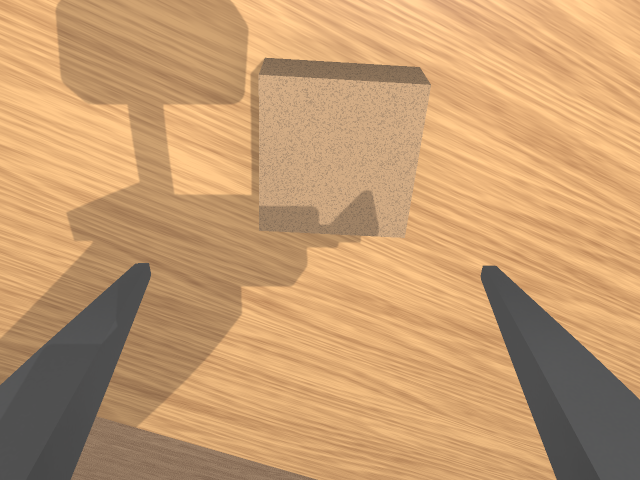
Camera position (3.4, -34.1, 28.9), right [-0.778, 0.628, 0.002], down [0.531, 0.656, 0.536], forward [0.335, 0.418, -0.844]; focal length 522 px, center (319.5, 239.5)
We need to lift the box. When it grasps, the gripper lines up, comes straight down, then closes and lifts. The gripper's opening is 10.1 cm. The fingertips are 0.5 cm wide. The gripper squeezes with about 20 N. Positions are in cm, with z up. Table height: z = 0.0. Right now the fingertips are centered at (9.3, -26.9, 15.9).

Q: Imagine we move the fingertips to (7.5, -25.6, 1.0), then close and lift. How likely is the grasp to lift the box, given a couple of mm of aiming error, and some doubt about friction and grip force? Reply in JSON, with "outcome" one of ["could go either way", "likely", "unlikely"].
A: {"outcome": "could go either way"}
